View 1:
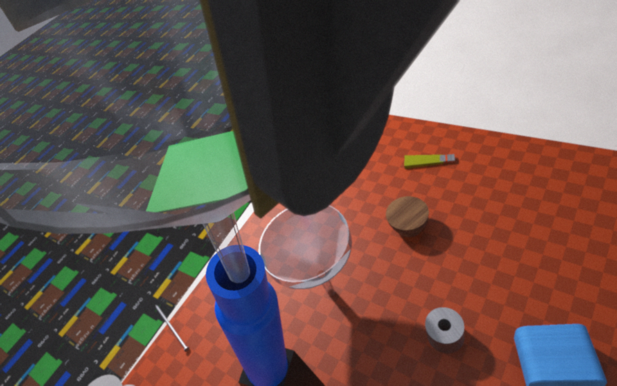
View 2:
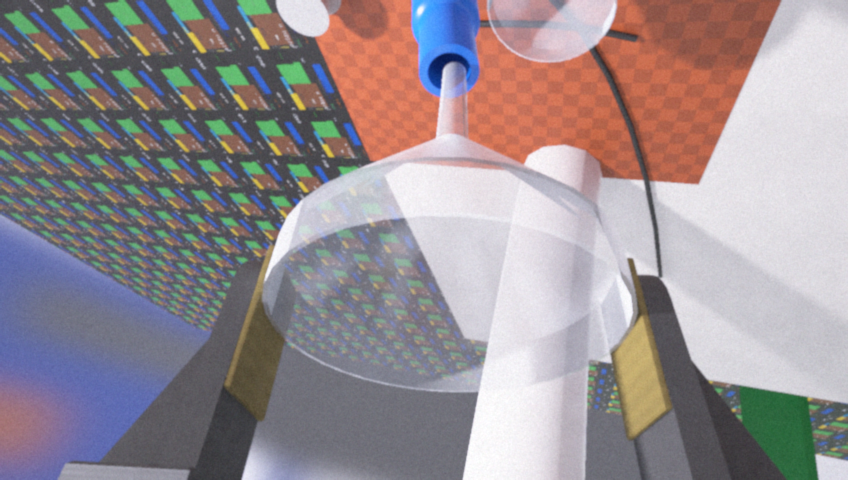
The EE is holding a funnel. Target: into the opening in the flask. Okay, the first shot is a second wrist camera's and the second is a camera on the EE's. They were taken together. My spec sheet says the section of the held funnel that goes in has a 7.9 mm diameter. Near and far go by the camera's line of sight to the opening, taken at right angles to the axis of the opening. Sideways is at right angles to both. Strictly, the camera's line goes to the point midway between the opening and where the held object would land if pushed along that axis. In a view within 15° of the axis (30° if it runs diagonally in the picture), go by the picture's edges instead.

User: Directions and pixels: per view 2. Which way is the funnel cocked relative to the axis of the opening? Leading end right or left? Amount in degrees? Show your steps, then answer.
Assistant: Leading end at (454, 72)
50 mm back along its center line: (450, 205)
If it were straight, that would be at (465, 205)
The difference has a component of 15.5 px left
At about 4.64 px/mm, that's 15.5 / 4.64 = 3.3 mm
Its tail end leans asin(3.3 / 50) = 4° that way, so its leading end points right
Answer: Right, 4°

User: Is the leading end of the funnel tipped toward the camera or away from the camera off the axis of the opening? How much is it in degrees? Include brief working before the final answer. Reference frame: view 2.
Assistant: If it were straight, the funnel would be seen about 33° from end-on
It's seen about 33° from end-on
Its tail end leans 33 - 33 = 0°
Answer: 0°
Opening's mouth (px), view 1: (235, 270)
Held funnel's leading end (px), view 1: (239, 272)
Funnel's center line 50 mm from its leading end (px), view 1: (192, 149)
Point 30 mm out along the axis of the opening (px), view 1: (216, 213)
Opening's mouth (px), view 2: (449, 72)
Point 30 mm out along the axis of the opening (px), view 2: (454, 143)
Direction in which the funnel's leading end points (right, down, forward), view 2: [0.05, -0.79, 0.61]
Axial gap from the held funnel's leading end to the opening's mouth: 0.4 mm
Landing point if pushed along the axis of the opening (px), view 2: (454, 71)
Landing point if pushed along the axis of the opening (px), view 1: (239, 273)
